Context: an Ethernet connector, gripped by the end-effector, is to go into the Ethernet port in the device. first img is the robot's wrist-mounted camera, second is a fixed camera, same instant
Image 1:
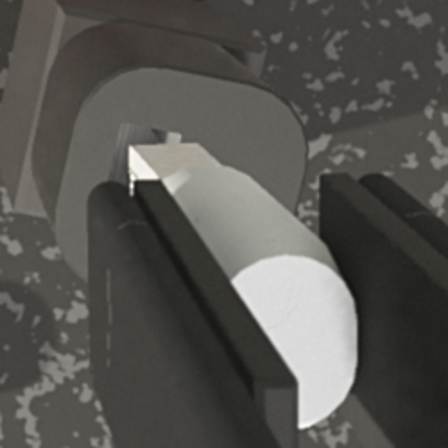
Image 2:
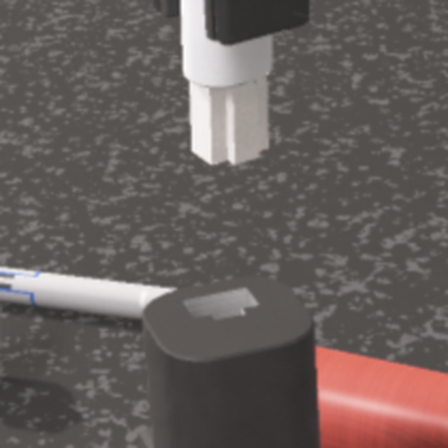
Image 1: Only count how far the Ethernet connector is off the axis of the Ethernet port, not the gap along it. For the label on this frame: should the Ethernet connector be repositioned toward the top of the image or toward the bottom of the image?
Bottom
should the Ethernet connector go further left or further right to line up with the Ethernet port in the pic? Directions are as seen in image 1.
further right
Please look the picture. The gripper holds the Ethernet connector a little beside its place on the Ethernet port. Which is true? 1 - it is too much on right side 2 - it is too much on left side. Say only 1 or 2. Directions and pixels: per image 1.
2
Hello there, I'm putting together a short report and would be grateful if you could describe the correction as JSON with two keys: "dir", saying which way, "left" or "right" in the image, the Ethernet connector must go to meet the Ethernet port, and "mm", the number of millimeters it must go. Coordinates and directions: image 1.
{"dir": "right", "mm": 2.6}
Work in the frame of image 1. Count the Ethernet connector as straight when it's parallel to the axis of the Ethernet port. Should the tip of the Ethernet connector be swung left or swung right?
It should be swung right.
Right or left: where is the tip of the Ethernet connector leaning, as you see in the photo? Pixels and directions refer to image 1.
left
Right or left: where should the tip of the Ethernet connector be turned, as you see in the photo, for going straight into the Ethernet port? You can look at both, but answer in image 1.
right
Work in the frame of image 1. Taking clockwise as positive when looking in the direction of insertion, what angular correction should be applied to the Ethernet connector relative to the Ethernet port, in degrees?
13°
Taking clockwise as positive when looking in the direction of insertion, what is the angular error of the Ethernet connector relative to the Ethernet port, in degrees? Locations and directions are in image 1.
-13°
